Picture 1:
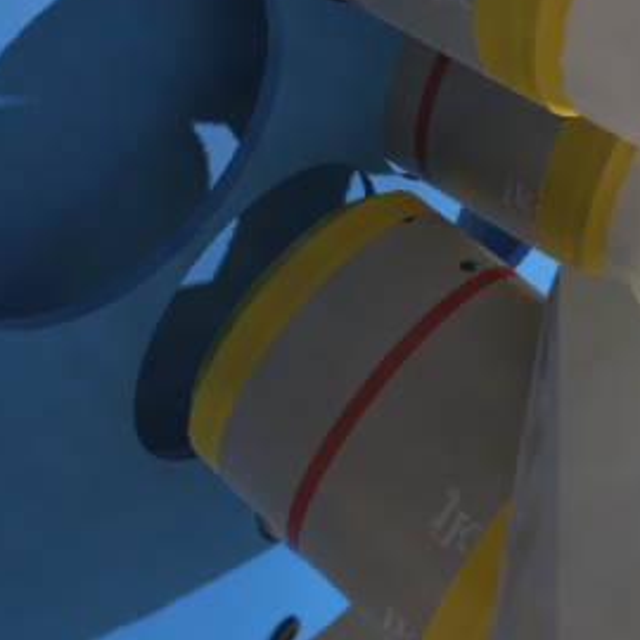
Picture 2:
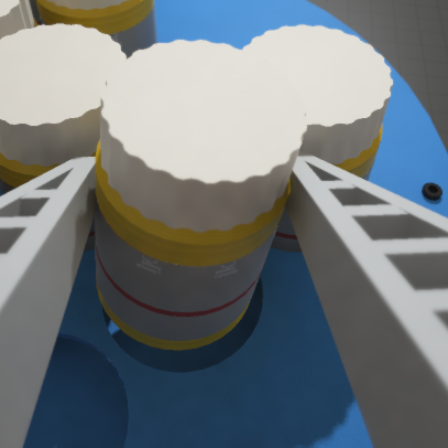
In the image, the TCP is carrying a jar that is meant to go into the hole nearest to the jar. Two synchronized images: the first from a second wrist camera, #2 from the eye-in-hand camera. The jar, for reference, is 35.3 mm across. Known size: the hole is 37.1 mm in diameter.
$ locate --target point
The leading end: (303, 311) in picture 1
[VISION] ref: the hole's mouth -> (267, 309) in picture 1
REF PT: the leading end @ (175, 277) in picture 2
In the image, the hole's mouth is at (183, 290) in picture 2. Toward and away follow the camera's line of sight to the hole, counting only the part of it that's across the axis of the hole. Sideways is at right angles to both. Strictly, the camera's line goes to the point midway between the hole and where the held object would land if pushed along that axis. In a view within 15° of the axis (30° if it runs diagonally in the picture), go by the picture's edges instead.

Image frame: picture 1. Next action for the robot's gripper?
Swing the jar's rear end 5.3 deg up in the image and 4.9 deg toward the camera, pivoting on its leading end. Move the jar 2.0 mm down in the image. Then slide it straight in.
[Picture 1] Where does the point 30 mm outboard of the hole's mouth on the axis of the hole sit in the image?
(477, 457)
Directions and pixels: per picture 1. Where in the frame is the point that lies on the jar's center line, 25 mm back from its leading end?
(470, 456)
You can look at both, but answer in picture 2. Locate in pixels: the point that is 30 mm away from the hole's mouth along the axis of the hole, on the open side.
(179, 212)
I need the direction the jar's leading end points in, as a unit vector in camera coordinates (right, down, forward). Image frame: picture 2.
[-0.14, 0.71, 0.69]
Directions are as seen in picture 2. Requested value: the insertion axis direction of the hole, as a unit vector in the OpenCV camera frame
[-0.02, 0.71, 0.70]
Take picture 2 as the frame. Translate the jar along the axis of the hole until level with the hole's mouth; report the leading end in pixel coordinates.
(175, 285)
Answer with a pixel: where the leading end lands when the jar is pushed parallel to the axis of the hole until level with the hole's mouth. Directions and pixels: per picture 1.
(278, 293)
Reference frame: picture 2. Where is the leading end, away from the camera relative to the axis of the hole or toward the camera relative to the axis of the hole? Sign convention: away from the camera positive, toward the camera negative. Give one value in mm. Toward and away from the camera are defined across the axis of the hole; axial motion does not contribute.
1.2
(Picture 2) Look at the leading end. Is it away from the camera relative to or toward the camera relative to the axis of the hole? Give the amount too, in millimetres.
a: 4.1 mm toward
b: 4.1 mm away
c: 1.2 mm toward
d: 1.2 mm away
d
